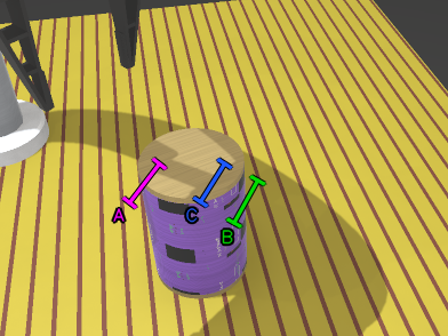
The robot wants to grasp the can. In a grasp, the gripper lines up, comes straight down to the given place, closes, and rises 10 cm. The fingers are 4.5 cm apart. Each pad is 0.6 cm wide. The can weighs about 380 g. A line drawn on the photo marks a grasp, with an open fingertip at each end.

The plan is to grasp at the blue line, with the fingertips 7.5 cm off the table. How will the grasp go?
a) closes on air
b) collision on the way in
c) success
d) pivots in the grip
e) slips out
b
